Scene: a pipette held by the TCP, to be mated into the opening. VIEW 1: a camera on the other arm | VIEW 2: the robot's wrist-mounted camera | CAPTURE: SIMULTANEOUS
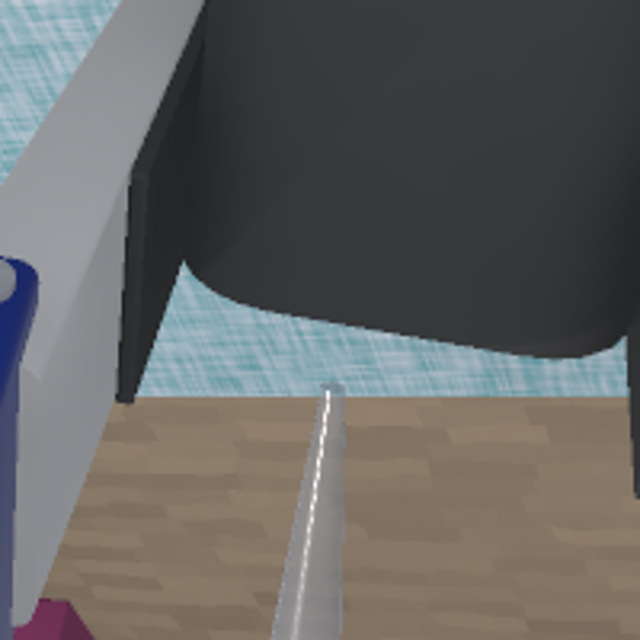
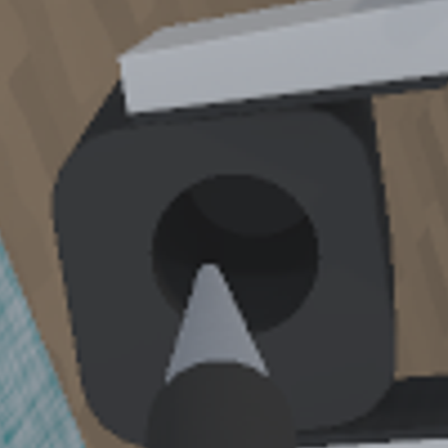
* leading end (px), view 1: [333, 387]
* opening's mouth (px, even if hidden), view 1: [376, 239]
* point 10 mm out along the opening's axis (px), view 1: [362, 341]
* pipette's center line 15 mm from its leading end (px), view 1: [317, 537]
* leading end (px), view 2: [209, 273]
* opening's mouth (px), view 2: [234, 255]
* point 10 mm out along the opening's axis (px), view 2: [229, 277]
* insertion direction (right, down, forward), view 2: [0.16, -0.25, 0.95]
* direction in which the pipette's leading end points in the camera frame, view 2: [0.08, -0.27, 0.96]
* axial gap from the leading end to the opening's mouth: 15.9 mm
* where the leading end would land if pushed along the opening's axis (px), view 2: [218, 239]
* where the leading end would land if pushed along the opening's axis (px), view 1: [354, 228]
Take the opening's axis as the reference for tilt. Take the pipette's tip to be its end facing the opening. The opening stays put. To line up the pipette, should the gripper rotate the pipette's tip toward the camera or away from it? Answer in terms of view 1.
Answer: Rotate the tip 4.5° toward the camera.
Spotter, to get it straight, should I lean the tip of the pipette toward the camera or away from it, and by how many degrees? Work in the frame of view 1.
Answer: Toward the camera, 4.5°
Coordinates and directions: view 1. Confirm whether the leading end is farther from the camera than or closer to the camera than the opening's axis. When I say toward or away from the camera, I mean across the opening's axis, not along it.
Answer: farther
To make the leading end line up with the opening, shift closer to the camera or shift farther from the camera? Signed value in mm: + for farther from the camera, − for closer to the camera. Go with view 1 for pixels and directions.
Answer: -1.6
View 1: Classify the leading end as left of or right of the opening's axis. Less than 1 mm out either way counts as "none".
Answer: left
